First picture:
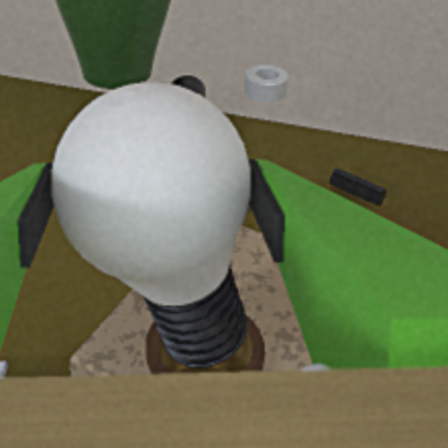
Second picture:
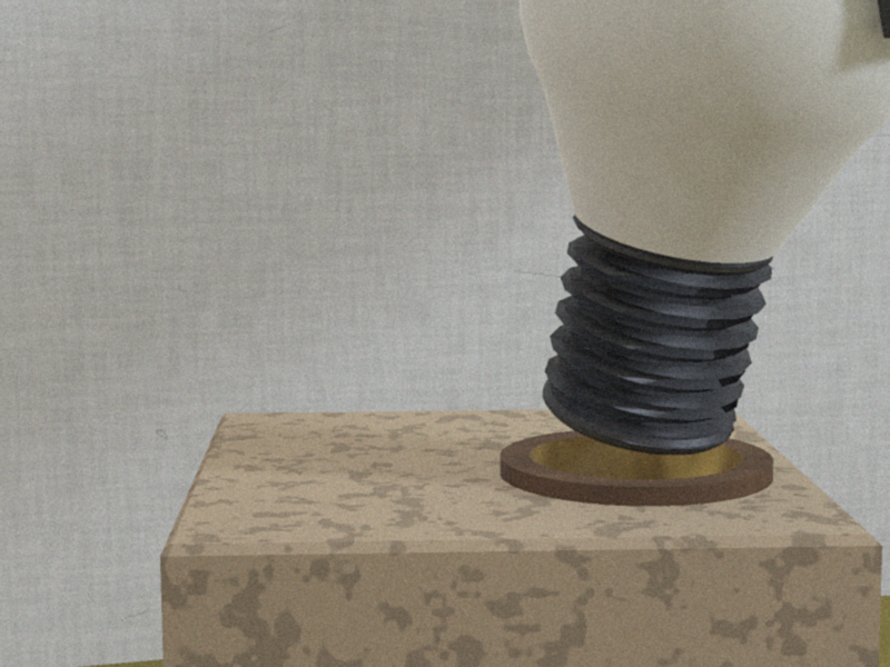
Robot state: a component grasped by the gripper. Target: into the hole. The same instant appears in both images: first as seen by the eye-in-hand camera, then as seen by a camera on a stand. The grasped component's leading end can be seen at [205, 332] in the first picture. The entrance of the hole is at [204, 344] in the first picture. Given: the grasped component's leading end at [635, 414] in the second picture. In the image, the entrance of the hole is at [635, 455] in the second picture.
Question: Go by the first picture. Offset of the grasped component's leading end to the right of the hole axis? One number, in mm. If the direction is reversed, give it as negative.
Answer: 0

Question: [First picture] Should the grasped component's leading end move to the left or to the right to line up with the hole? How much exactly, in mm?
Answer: 0 mm

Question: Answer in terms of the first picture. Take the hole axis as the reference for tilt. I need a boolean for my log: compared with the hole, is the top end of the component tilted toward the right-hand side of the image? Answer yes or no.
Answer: no

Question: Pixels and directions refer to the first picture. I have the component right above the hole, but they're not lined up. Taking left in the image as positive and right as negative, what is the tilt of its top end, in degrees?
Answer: 16°

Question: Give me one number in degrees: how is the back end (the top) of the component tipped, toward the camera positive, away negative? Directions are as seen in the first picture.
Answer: +2°

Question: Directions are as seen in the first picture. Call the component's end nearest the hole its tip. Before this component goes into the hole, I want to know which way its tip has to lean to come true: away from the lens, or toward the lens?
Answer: Toward the lens
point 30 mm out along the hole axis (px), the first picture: [208, 268]
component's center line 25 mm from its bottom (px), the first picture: [183, 270]
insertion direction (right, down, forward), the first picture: [0.00, 0.88, 0.47]
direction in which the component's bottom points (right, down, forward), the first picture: [0.27, 0.84, 0.46]
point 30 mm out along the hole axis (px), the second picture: [638, 225]
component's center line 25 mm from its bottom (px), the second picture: [674, 233]
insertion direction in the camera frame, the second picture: [0.00, 0.99, 0.14]
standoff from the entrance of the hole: 5 mm
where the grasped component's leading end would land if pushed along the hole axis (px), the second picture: [635, 455]
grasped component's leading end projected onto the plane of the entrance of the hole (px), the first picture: [205, 345]
